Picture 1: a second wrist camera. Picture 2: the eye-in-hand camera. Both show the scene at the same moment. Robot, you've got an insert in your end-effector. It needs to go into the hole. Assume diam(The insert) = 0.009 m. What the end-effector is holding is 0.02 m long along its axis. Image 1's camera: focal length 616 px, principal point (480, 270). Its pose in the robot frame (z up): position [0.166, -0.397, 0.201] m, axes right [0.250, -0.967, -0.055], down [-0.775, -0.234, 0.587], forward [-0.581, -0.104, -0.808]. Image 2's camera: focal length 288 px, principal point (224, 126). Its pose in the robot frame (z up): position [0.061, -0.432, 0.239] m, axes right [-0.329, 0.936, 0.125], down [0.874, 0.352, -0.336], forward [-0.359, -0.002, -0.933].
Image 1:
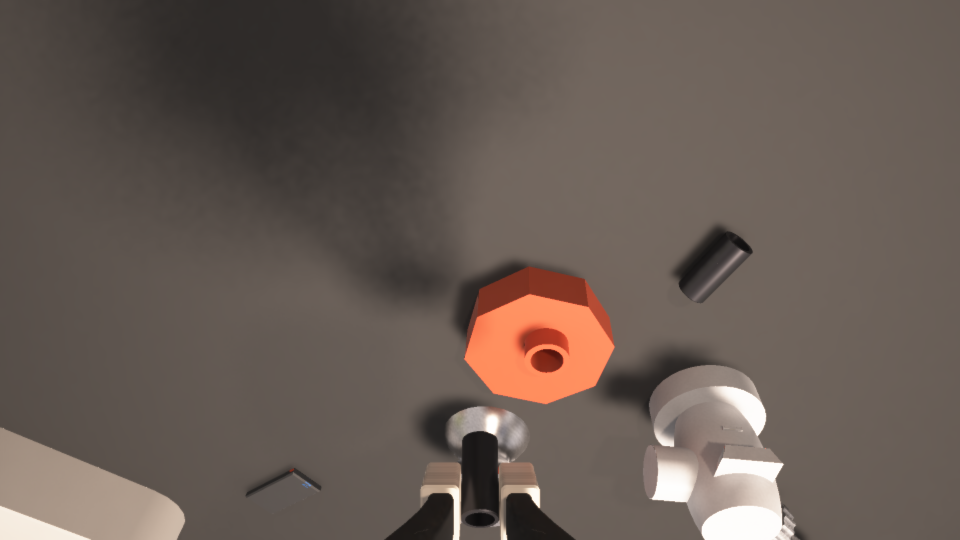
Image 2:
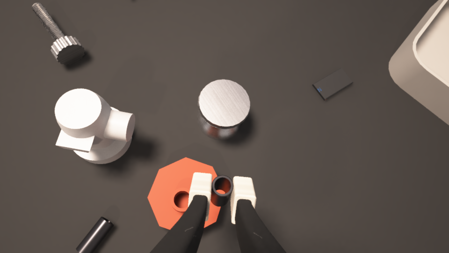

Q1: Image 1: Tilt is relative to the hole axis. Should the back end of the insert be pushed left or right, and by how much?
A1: Left, 3°

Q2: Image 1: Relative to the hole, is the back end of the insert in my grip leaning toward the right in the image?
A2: Yes

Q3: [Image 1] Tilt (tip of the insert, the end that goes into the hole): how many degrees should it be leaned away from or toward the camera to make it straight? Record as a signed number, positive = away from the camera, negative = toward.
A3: 7°

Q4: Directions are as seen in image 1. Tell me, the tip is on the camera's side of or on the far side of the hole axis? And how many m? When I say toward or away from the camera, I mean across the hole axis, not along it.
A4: 0.0005 m to the camera's side

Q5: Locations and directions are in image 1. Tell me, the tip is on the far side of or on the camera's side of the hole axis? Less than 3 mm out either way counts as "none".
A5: none
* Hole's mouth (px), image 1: (547, 360)
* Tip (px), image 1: (480, 441)
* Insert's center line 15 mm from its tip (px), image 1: (480, 497)
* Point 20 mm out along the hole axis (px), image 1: (549, 414)
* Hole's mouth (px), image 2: (182, 199)
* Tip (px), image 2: (219, 197)
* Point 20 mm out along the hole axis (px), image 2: (181, 195)
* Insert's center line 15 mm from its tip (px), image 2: (221, 188)
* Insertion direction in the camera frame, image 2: [-0.12, 0.34, 0.93]
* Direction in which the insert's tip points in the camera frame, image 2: [-0.08, 0.45, 0.89]
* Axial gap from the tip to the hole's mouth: 0.0297 m
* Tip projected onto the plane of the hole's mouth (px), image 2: (213, 202)
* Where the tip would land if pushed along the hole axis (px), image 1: (485, 358)
